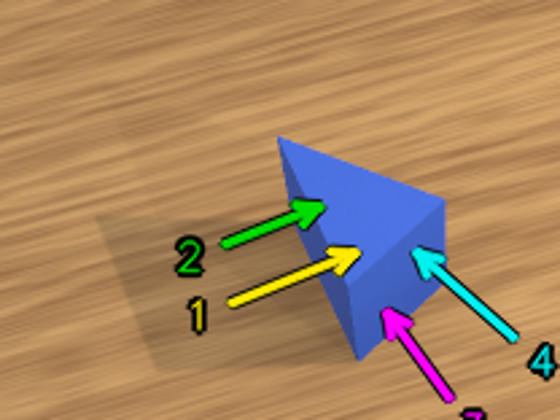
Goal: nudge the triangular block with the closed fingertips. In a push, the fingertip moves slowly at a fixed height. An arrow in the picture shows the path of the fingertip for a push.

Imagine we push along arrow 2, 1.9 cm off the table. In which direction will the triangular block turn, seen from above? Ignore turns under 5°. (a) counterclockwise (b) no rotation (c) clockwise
c

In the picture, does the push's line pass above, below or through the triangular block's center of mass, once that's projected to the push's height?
Above it

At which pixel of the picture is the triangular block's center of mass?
(361, 248)

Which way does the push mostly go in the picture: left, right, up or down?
right

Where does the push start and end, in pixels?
From (225, 244) to (319, 206)
